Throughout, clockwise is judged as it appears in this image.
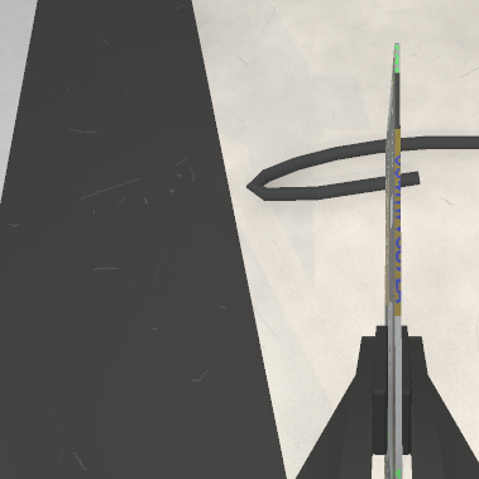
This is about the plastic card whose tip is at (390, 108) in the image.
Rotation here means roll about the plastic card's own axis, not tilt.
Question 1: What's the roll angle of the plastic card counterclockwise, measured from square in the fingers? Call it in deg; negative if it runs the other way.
-2

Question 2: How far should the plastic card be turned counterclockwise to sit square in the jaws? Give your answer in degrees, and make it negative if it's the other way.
2
